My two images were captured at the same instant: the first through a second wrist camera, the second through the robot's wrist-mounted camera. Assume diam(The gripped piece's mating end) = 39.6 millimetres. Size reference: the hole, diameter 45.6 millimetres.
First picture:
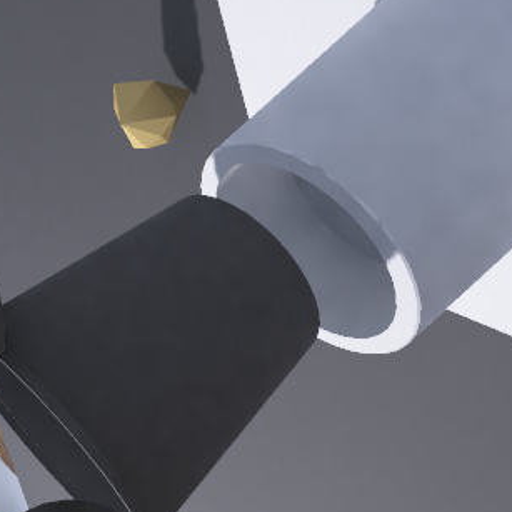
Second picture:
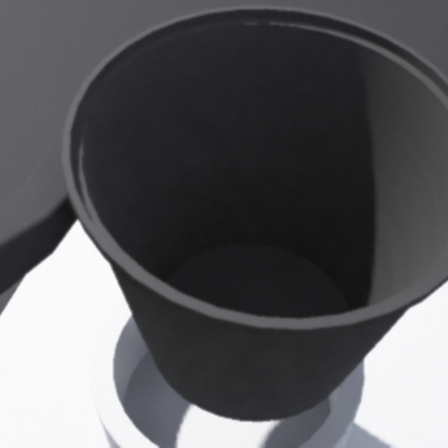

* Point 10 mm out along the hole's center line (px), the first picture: (263, 287)
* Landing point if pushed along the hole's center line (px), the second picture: (250, 356)
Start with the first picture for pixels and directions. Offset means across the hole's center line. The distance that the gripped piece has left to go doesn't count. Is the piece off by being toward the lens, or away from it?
Toward the lens, 1 mm.
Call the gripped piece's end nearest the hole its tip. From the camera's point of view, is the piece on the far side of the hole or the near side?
The near side
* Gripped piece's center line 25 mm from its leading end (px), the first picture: (149, 354)
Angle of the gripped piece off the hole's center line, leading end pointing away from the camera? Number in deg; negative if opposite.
3
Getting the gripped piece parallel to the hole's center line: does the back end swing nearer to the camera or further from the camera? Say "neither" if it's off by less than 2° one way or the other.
Further
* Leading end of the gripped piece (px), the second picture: (252, 326)
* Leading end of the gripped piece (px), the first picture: (240, 276)
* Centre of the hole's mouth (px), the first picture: (298, 254)
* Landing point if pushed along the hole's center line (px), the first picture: (284, 236)
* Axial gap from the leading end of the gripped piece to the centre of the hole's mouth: 12 mm
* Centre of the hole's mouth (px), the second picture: (227, 363)
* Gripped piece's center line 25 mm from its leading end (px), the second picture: (264, 252)
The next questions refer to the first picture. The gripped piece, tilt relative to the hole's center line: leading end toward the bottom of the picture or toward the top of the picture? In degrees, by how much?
1° down
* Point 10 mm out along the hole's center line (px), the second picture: (227, 339)
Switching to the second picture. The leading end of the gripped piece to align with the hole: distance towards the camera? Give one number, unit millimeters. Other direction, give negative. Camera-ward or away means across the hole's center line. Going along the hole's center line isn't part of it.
2
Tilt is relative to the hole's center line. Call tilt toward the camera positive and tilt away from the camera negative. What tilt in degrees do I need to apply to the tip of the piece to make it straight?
+2°
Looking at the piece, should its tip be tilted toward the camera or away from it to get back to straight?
toward
